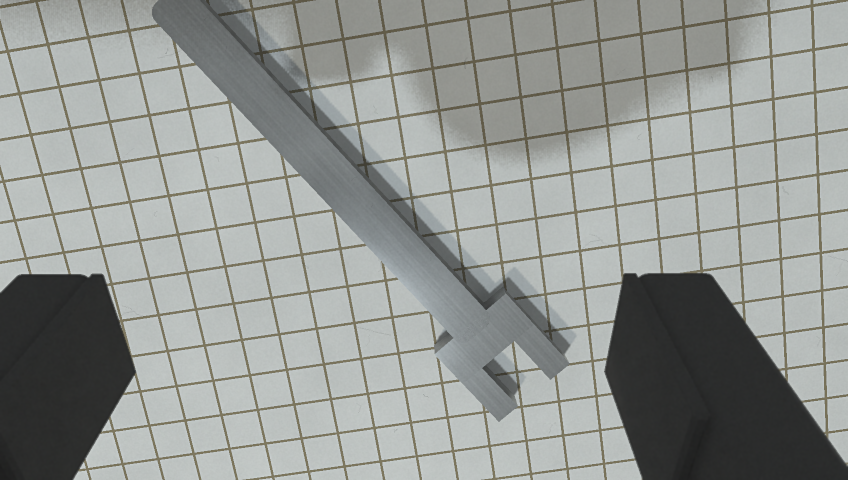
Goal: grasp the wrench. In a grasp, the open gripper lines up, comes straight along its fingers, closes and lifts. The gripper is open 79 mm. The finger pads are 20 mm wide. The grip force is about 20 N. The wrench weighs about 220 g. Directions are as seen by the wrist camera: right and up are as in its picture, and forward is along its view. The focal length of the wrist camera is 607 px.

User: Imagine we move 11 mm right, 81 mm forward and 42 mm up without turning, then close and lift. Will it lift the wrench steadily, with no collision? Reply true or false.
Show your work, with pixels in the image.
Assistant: Open fingertips: (296, 143) and (564, 142)
Their height above the table: 32 mm
Way in: clear.
Between the pads: nothing. They close 21 mm short of it.
Answer: false

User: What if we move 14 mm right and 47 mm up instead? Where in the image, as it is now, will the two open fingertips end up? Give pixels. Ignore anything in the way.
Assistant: (209, 30) and (700, 28)

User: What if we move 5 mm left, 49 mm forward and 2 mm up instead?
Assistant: (200, 288) and (527, 288)

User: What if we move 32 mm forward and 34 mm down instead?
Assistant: (196, 464) and (566, 464)

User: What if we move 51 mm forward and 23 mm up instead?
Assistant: (225, 202) and (547, 201)

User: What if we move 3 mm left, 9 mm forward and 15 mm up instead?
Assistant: (128, 230) and (579, 229)

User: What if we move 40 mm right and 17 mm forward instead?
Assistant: (377, 311) and (797, 311)

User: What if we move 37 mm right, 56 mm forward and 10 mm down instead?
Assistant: (376, 330) and (688, 330)
